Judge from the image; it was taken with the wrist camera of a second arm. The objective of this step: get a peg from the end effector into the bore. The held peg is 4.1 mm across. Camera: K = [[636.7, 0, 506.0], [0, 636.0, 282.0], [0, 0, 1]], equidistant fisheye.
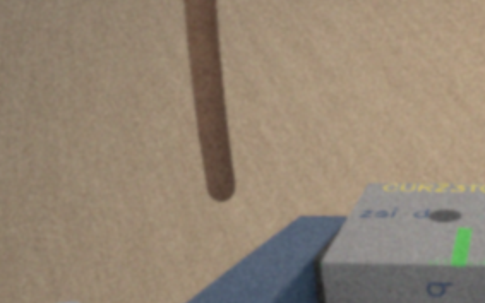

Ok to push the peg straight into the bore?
Not yet. Tilt the peg's back end 5° farther from the camera, pivoting on its tip. Shift the peg 30.8 mm right. Then guide it straight in.
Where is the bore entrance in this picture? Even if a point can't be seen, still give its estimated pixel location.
[445, 215]
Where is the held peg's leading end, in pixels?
[223, 200]
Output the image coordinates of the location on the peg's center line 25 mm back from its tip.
[201, 18]
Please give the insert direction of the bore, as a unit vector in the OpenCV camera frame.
[-0.02, 0.87, 0.49]
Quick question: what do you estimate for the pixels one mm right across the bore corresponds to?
6.9
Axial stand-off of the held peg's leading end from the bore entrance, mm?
6.1 mm
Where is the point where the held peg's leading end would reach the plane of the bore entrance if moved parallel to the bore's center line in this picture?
[230, 240]
